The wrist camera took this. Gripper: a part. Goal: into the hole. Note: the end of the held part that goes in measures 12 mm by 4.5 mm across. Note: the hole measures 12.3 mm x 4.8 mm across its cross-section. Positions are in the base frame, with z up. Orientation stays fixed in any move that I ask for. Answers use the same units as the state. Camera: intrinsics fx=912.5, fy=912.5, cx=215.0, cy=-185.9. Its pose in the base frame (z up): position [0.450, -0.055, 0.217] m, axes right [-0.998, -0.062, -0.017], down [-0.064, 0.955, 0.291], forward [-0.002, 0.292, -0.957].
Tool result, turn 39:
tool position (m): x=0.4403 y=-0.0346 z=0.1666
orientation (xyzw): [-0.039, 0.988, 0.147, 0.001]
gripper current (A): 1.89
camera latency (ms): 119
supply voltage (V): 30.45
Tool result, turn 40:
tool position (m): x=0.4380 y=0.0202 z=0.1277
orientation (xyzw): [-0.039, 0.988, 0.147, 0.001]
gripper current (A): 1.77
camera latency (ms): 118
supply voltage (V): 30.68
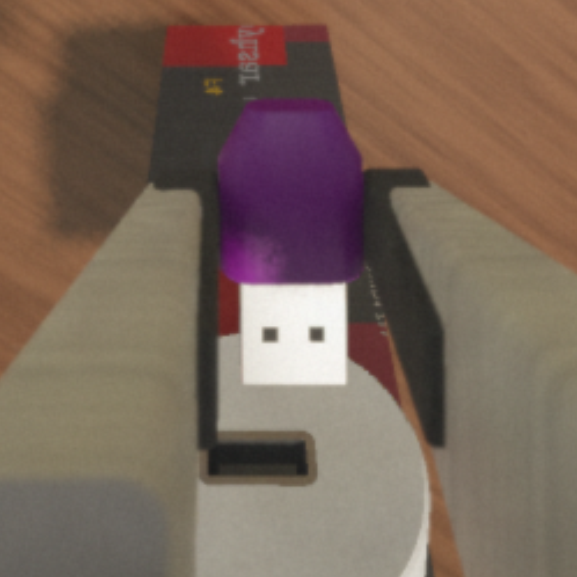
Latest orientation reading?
[-0.039, 0.988, 0.147, 0.001]
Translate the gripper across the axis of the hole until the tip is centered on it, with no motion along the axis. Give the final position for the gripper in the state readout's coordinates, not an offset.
x=0.4420 y=0.0205 z=0.1247
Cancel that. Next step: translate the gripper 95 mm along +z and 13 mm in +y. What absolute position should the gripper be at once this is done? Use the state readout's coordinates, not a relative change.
x=0.4380 y=0.0332 z=0.2227
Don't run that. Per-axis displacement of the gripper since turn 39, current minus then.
x=-0.0023 y=0.0548 z=-0.0389
